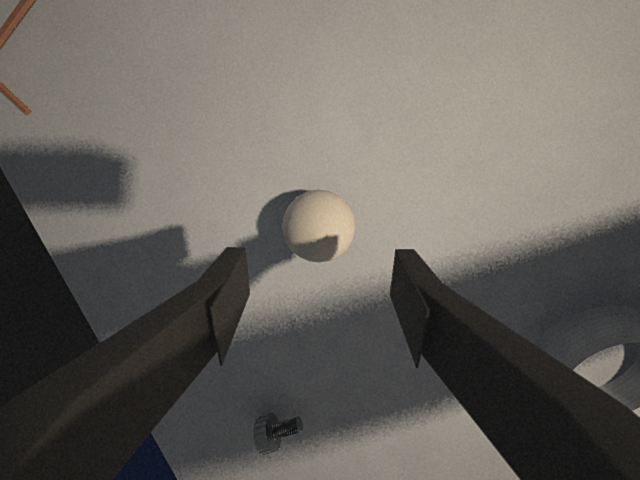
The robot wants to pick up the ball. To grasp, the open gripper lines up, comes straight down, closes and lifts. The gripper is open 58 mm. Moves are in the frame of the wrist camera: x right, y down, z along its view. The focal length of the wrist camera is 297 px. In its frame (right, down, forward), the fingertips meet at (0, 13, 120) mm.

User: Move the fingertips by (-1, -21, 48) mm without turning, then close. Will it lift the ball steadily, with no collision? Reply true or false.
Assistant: true

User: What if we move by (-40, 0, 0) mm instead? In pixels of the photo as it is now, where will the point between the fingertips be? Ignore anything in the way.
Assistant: (221, 272)

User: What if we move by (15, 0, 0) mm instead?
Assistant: (357, 272)
